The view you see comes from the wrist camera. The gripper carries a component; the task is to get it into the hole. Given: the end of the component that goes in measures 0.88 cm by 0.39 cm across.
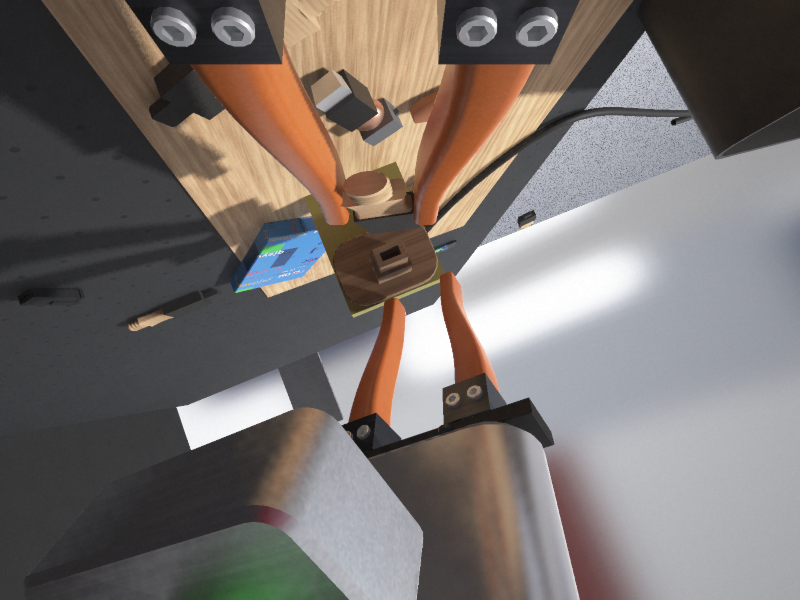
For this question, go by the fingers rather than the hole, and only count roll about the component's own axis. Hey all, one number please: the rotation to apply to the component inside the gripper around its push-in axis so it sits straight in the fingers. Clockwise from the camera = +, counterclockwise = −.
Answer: 7°
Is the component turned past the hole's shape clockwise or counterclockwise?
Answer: clockwise
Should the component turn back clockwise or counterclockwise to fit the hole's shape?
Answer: counterclockwise
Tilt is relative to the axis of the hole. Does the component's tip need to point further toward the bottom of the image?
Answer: Yes
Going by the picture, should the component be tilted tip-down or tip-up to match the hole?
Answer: tip-down
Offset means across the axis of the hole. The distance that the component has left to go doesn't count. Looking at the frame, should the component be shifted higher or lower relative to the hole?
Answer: Lower
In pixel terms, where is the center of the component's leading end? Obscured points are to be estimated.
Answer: [398, 226]
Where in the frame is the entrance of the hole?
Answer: [390, 253]
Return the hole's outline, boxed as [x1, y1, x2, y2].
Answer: [378, 245, 401, 261]
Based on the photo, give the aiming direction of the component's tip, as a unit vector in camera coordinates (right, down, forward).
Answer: [0.13, 0.00, 0.99]
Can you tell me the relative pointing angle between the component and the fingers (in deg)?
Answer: 13°
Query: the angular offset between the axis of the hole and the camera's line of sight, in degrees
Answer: 14°
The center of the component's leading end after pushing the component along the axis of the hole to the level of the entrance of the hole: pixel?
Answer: [397, 246]
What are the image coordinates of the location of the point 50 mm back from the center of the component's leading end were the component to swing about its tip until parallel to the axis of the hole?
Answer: [401, 176]
